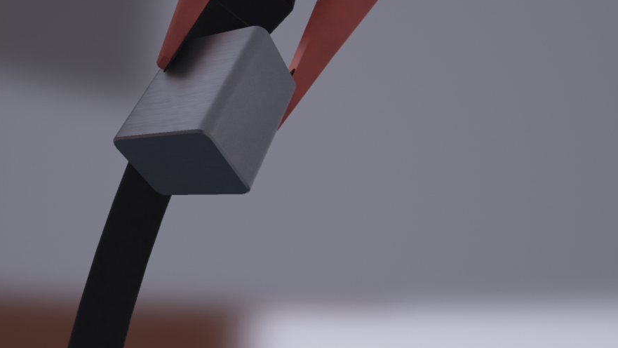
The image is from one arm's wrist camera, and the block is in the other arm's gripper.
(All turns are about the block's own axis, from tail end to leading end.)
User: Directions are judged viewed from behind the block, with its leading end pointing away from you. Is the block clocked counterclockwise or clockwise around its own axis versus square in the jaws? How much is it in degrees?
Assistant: 31° counterclockwise
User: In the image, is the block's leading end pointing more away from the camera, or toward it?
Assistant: Toward
